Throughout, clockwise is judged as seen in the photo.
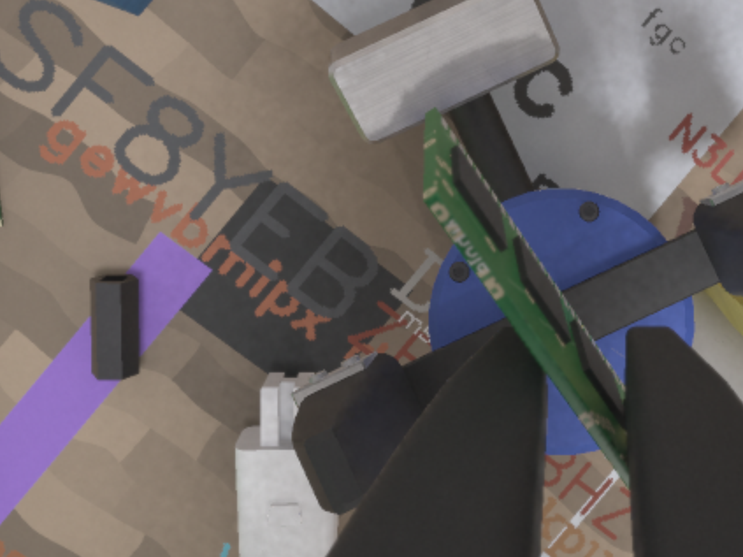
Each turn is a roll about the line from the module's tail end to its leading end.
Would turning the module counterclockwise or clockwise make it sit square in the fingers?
Clockwise
